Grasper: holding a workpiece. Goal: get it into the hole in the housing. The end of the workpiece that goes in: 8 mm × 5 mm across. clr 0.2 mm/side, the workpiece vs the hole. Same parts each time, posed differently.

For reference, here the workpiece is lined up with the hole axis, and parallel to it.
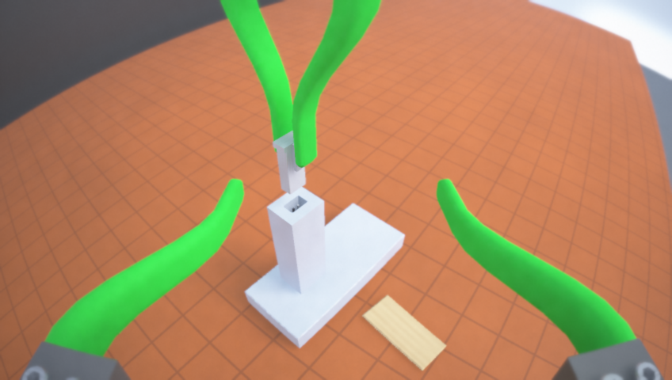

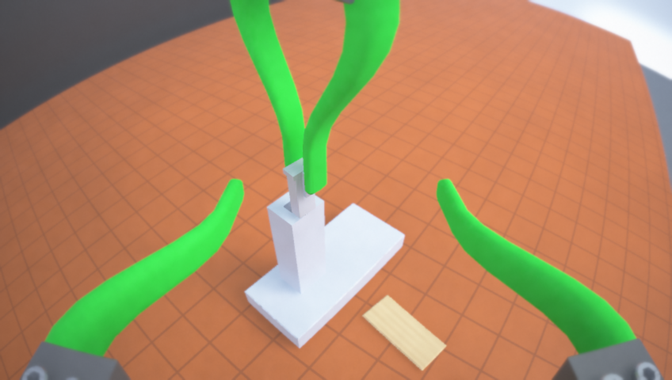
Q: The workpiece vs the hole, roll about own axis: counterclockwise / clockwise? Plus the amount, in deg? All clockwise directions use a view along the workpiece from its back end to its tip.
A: clockwise, 5 degrees
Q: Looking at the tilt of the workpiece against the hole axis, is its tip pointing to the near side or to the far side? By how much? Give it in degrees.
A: far side, 1 degree
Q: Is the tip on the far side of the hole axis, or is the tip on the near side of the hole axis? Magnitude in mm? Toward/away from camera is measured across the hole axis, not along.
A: near side, 4.7 mm
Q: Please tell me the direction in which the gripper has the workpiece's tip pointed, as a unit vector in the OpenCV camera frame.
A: [0.01, 0.72, 0.70]
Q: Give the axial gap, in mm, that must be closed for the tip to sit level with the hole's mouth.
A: 1.2 mm

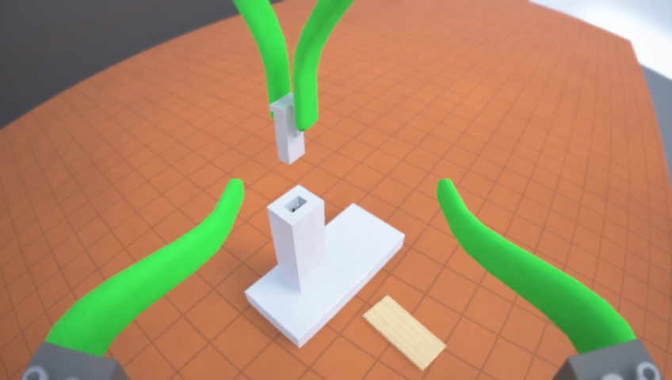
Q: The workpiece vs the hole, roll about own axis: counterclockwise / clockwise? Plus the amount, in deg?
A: counterclockwise, 6 degrees
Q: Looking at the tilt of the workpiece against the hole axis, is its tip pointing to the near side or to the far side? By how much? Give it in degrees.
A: 0 degrees
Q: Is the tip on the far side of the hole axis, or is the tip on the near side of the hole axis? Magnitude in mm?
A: near side, 1.8 mm
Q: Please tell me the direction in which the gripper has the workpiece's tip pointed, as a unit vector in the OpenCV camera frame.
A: [0.00, 0.73, 0.68]
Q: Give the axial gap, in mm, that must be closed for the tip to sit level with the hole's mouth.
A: 24.1 mm

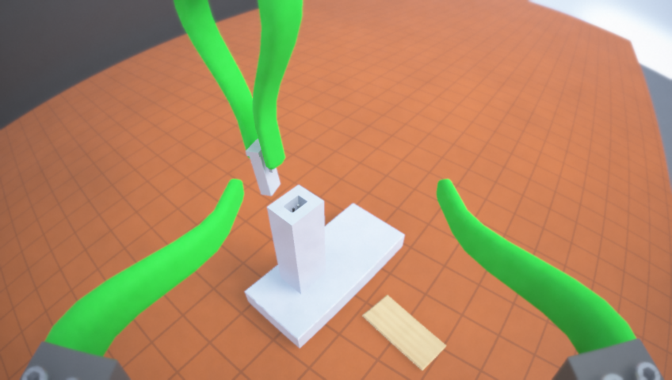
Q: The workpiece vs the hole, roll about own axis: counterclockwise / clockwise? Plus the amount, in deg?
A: counterclockwise, 21 degrees
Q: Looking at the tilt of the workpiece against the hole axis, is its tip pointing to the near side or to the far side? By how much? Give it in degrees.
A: near side, 5 degrees
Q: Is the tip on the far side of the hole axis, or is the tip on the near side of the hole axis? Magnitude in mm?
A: far side, 9.5 mm
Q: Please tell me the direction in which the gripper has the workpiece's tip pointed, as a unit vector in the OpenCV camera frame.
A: [0.11, 0.76, 0.64]
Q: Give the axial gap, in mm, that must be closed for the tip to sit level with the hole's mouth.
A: 0.5 mm

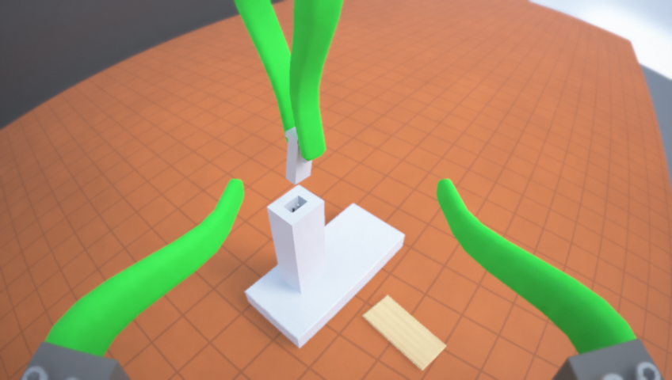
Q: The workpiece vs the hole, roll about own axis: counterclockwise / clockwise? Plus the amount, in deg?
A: 0 degrees
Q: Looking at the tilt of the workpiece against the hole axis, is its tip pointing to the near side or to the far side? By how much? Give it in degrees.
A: far side, 3 degrees
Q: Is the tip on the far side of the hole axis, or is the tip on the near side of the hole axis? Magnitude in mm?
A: far side, 1.9 mm
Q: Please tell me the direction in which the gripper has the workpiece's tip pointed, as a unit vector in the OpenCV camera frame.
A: [-0.14, 0.69, 0.71]
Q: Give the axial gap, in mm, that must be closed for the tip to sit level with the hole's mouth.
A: 11.8 mm
